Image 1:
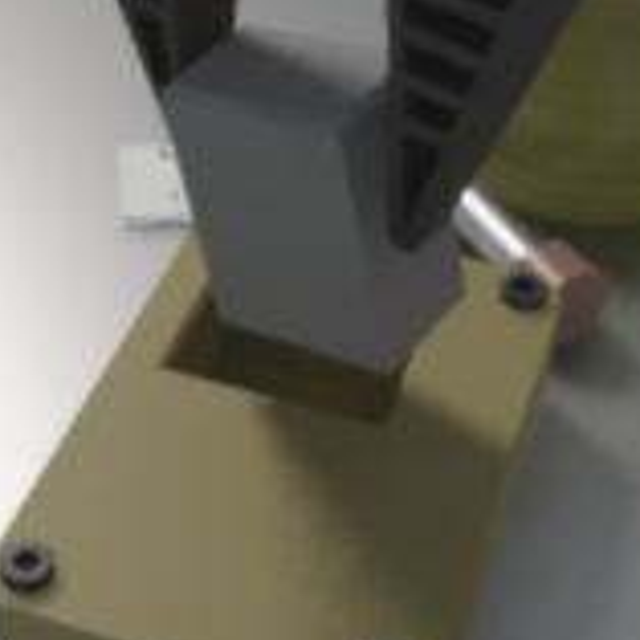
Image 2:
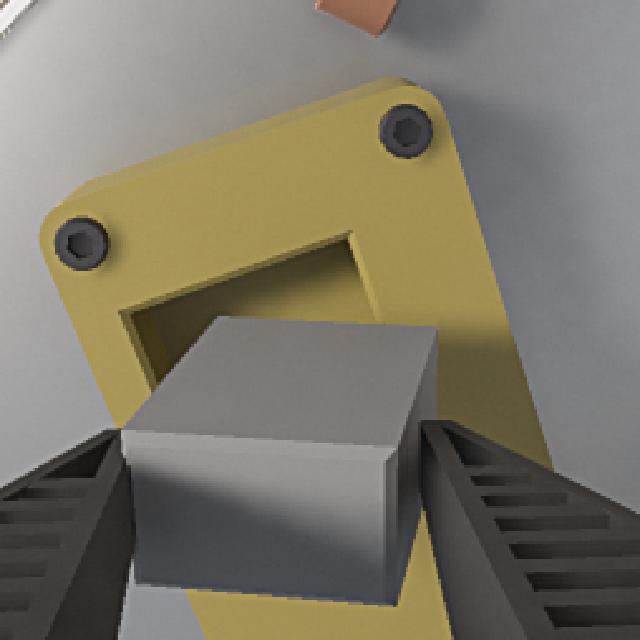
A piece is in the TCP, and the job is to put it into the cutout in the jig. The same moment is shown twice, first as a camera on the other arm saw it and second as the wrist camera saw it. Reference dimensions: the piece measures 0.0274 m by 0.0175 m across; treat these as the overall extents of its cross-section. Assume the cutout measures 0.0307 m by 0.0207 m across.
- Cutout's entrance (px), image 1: (296, 344)
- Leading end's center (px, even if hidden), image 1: (343, 313)
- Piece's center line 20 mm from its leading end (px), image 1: (314, 187)
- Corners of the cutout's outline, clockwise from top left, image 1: (218, 272), (424, 324), (382, 422), (164, 364)
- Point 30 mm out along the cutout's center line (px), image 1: (306, 168)
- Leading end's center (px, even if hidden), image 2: (329, 384)
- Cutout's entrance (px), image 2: (264, 349)
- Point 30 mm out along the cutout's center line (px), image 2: (260, 421)
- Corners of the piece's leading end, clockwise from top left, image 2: (229, 322), (430, 332), (428, 446), (235, 434)
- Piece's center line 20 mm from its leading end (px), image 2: (295, 451)
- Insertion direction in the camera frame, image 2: [-0.07, -0.29, 0.95]
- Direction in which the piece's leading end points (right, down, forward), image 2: [0.16, -0.37, 0.91]
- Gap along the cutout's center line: 11 mm
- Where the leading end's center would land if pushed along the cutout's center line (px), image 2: (326, 360)
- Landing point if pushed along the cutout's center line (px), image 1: (338, 376)
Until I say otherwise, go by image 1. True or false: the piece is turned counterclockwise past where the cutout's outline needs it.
False
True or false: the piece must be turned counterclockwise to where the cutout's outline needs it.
True
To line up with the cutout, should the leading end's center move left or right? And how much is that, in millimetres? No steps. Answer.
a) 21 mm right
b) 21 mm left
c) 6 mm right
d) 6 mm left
d
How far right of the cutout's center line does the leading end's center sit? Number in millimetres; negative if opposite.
6
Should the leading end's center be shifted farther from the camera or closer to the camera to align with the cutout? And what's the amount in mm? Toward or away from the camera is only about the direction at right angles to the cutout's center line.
6 mm farther
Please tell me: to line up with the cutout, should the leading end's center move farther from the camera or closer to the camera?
Farther
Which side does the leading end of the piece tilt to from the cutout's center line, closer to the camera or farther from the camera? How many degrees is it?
3° closer
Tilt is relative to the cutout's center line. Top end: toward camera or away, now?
away
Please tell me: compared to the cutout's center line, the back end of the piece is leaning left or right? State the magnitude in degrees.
14° left
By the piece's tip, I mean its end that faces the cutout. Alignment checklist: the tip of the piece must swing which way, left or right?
left
